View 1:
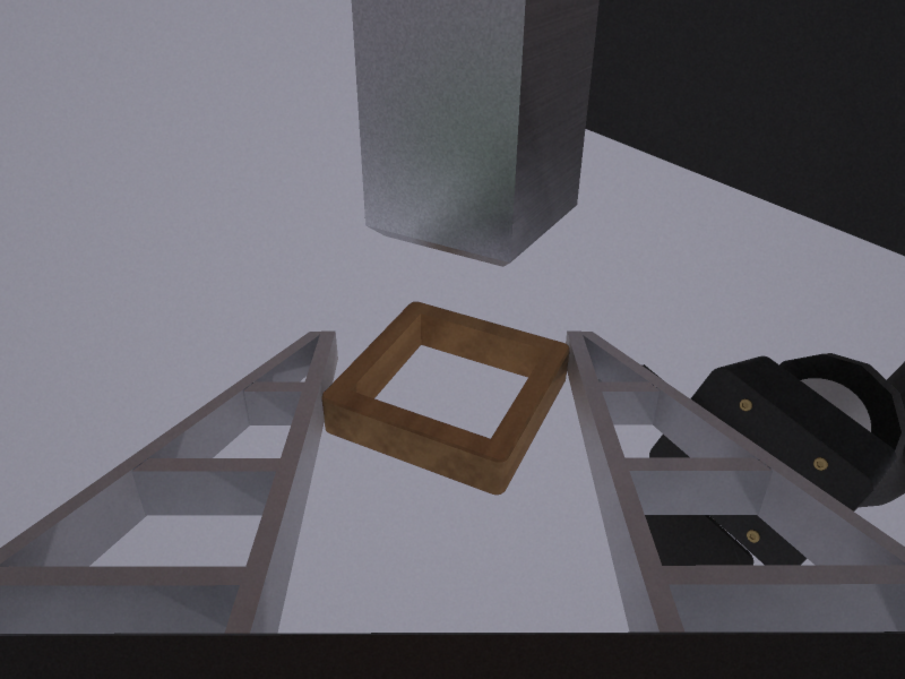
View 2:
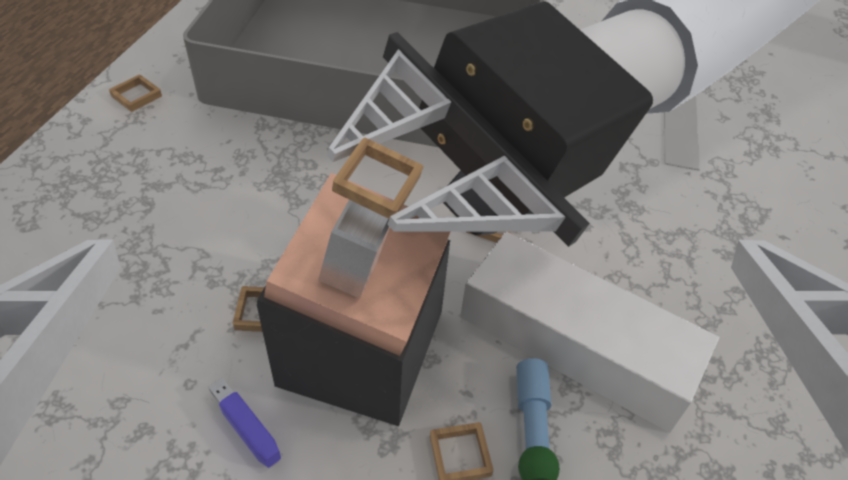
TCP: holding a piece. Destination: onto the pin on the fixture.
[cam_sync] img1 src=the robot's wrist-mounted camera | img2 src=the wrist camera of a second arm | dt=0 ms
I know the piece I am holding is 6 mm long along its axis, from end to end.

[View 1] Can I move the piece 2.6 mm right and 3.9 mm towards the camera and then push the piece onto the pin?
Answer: Not yet. That move goes the wrong way. Tilt the piece's back end 4° towards the camera, pivoting on its leading end. Roll it 5° counterclockwise, as seen from its back end. Move the piece 2.6 mm right and 3.9 mm away from the camera. Then slide it straight on.

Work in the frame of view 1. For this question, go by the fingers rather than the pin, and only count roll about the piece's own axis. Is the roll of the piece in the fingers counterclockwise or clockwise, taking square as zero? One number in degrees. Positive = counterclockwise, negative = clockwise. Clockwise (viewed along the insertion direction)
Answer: 26
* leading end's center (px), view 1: (451, 369)
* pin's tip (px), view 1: (474, 226)
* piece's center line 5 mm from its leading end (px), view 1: (451, 397)
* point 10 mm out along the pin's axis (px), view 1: (472, 296)
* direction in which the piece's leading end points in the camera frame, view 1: [0.02, -0.81, -0.59]
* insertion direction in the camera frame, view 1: [0.01, -0.85, -0.53]
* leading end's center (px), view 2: (377, 183)
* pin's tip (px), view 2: (363, 222)
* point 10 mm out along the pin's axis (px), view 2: (368, 206)
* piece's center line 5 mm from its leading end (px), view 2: (379, 174)
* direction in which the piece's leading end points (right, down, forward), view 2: [-0.21, 0.56, 0.81]
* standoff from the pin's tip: 19.1 mm
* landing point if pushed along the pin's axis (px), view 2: (367, 213)
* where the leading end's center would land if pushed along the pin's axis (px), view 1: (452, 239)

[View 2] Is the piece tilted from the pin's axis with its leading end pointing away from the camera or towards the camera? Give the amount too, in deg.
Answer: away, 3°

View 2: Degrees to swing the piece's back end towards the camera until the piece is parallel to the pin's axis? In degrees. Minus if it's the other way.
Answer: -3
